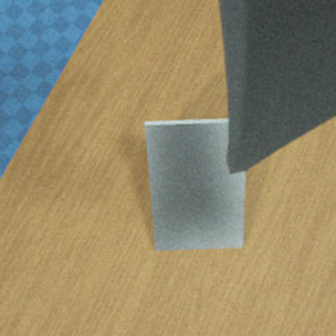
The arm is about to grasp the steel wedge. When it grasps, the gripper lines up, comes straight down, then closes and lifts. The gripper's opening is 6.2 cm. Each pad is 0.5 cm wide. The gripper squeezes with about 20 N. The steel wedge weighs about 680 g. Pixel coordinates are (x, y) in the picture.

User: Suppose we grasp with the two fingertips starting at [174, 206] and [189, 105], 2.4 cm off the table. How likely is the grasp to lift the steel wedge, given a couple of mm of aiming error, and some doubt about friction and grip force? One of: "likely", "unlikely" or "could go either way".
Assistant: unlikely
